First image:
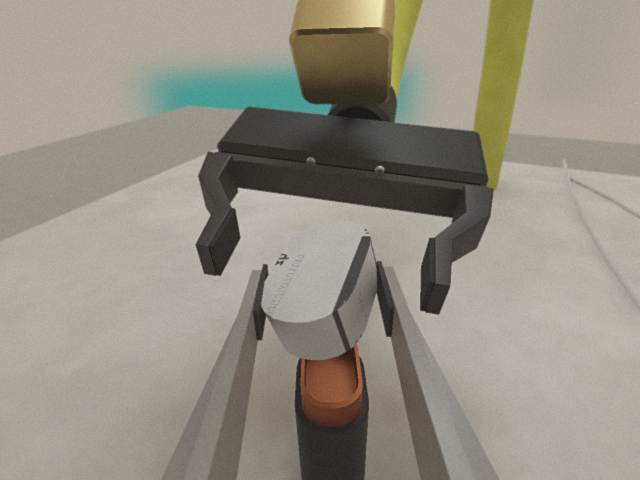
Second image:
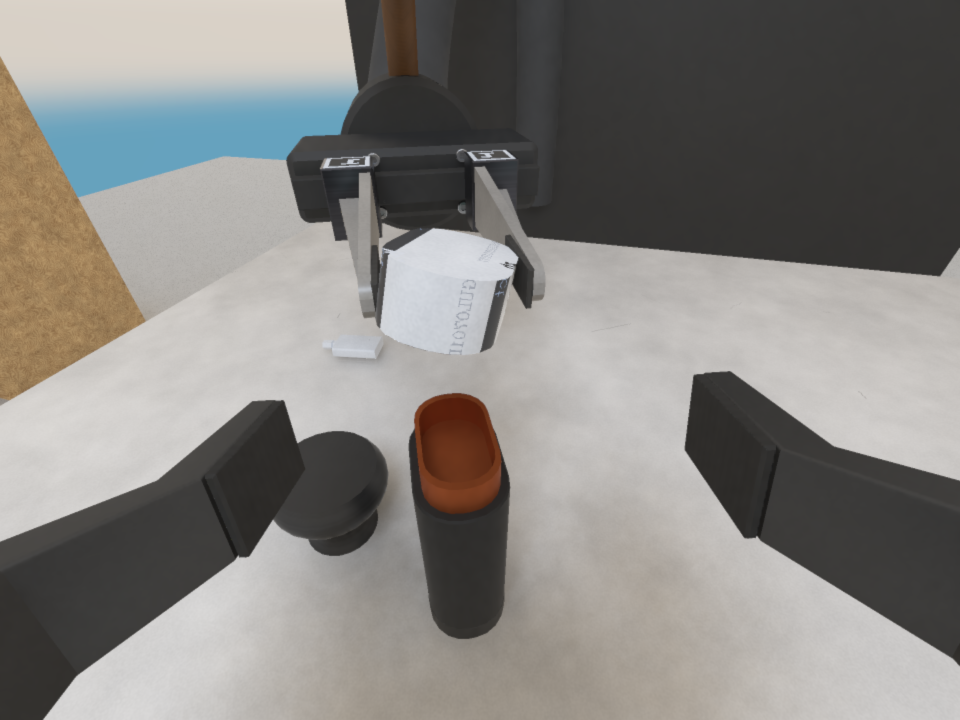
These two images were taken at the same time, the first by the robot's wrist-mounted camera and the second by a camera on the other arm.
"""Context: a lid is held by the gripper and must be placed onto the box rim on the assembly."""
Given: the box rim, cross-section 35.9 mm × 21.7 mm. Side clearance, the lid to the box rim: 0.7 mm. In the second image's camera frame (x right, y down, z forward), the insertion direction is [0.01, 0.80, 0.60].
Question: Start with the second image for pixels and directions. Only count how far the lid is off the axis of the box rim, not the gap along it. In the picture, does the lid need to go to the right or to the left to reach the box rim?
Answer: It needs to go to the right.

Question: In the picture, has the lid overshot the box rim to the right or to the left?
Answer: It has overshot to the left.

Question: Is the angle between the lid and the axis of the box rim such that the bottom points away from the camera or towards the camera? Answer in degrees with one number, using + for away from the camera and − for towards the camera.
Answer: -8

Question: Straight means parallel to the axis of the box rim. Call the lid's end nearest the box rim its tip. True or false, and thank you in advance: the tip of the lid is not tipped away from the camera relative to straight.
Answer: True

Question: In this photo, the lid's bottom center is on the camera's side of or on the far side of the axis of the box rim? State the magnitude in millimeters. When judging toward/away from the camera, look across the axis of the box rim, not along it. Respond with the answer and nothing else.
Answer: far side, 6.2 mm

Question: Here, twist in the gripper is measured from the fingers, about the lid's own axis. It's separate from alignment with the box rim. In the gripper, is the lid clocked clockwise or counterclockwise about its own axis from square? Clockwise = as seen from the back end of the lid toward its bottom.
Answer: clockwise

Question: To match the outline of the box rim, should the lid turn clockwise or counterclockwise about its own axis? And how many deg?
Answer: counterclockwise, 21 degrees

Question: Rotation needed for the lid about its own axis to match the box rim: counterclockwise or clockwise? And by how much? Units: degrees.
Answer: counterclockwise, 21 degrees

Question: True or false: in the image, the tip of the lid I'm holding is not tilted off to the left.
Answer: False

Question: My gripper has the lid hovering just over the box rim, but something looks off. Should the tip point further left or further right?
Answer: Further right.

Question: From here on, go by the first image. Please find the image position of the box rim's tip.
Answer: [330, 365]

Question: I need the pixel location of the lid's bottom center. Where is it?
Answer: [330, 302]

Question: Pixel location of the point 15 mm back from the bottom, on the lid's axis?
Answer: [317, 266]

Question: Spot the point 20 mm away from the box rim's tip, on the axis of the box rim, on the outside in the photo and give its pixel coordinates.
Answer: [330, 324]

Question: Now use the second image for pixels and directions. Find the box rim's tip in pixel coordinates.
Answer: [455, 435]

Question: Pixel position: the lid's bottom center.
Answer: [445, 315]

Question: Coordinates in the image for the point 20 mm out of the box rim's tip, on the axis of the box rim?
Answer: [452, 379]

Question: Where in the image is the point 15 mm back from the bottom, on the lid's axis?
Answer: [456, 254]

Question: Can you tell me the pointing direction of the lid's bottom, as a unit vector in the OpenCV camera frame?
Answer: [-0.20, 0.87, 0.45]

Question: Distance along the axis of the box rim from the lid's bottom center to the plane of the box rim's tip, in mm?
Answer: 34.8 mm

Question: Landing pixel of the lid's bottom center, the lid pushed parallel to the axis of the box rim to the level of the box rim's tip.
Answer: [451, 419]

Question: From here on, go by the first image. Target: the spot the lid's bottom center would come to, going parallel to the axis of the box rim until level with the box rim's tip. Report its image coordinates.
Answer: [331, 379]
